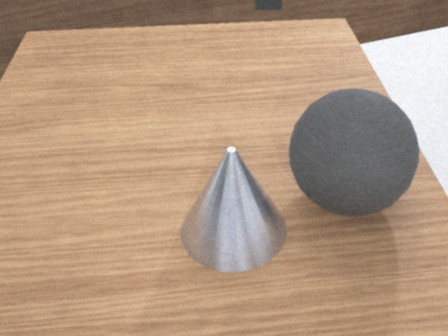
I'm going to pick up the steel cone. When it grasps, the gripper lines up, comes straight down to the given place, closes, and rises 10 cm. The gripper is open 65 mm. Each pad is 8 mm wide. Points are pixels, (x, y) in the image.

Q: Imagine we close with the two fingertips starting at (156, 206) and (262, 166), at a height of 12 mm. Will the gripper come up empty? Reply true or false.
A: true
